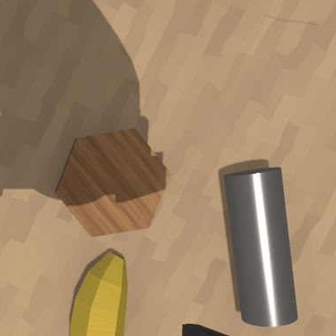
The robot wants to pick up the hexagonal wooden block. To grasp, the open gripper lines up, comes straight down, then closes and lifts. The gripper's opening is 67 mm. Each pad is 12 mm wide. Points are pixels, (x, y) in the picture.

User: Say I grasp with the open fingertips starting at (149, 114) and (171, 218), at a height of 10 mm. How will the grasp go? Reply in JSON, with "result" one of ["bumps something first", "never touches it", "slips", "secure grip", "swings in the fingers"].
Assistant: {"result": "slips"}
